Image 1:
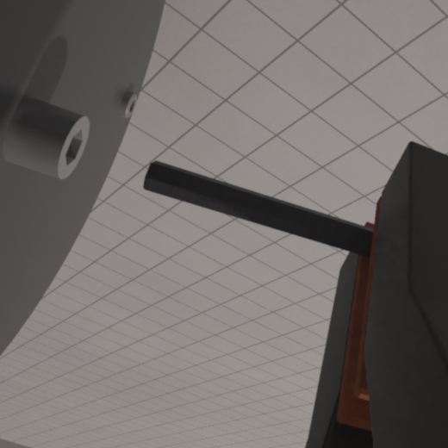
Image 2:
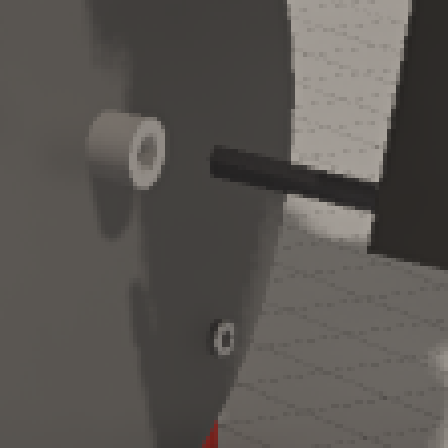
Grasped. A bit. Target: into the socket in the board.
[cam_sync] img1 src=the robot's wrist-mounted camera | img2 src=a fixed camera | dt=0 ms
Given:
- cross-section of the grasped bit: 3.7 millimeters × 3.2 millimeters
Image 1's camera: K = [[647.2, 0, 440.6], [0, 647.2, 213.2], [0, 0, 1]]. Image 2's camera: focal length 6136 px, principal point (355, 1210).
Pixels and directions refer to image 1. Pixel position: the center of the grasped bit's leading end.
(148, 174)
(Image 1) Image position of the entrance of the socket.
(74, 147)
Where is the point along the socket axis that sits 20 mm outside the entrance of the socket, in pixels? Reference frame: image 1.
(250, 208)
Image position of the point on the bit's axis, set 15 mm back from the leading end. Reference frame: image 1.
(278, 214)
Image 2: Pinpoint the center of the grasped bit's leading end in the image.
(215, 161)
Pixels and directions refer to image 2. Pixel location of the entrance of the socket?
(147, 153)
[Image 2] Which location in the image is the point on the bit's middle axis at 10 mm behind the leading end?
(297, 179)
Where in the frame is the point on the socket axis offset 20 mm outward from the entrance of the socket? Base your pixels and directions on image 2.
(310, 183)
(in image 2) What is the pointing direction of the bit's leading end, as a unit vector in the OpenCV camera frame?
[-0.87, -0.27, 0.42]
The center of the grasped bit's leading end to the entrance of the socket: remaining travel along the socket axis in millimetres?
8.2 mm
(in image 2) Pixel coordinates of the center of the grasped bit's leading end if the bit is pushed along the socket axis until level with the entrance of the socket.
(149, 149)
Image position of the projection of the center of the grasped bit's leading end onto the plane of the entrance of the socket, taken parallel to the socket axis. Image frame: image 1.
(72, 148)
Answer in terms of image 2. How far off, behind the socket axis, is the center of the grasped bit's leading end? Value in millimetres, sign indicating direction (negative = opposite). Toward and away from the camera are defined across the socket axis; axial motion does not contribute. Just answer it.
0.3
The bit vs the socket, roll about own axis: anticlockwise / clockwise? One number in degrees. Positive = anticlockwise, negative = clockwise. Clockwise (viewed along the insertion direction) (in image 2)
-16
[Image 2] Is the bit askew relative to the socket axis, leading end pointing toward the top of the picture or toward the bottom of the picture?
up
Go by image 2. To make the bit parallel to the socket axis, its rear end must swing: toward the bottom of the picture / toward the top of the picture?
up
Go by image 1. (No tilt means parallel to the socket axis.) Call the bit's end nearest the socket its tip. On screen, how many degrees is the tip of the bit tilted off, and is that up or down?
2°, down
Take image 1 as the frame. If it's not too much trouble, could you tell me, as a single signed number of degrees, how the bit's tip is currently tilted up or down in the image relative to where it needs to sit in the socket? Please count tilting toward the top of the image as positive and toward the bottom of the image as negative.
-2°
